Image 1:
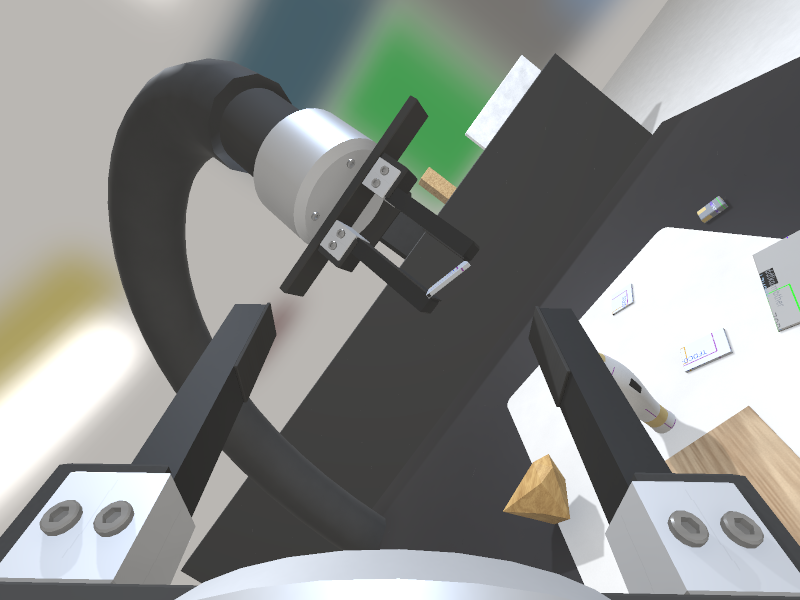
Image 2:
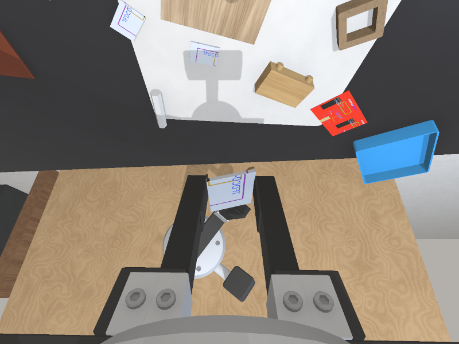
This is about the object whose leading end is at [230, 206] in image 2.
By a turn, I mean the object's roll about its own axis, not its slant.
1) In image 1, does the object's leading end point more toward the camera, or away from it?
Toward

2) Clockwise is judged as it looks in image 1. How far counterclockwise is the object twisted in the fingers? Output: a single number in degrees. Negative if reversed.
-15

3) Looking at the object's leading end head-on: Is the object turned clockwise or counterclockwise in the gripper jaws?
Clockwise
